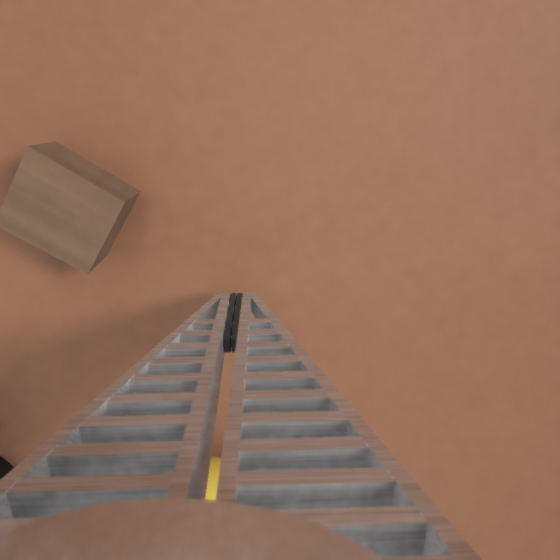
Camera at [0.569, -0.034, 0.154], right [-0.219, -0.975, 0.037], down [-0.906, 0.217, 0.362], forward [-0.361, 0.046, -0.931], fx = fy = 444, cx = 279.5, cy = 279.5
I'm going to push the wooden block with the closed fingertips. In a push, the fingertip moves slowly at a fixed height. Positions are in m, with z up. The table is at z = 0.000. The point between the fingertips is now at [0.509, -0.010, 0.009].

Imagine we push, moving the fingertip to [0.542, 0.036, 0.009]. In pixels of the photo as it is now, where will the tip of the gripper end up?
[79, 240]

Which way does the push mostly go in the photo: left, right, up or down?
left

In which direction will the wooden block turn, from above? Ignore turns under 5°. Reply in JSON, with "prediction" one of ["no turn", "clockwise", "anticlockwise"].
{"prediction": "clockwise"}
